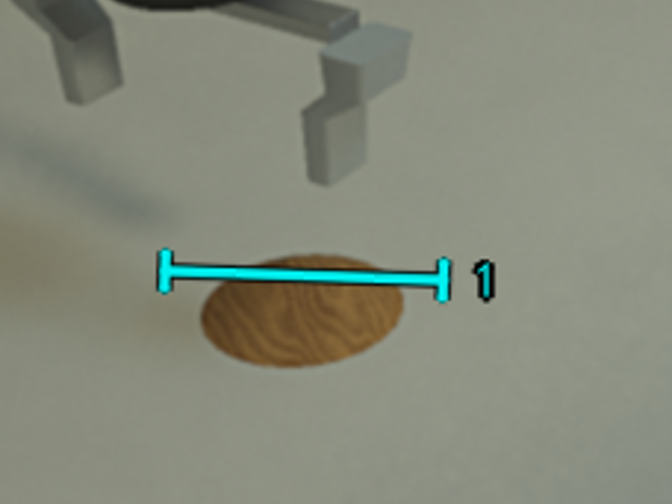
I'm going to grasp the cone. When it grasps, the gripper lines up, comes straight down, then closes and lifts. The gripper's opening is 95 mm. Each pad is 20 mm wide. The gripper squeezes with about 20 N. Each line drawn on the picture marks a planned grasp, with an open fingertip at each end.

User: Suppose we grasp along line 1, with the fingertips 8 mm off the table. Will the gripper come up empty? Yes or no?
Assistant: Yes
